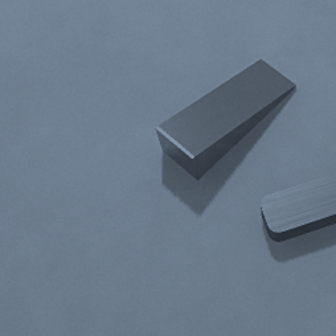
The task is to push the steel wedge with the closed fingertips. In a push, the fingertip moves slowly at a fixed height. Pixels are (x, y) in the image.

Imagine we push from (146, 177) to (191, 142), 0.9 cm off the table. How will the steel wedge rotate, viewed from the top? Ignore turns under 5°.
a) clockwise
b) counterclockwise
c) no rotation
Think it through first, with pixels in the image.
In the image, it goes mostly right.
The center of mass is at (216, 122).
The push's line passes through the center of mass.
Pushing right, through the center of mass, slides it with almost no turn.
Answer: c
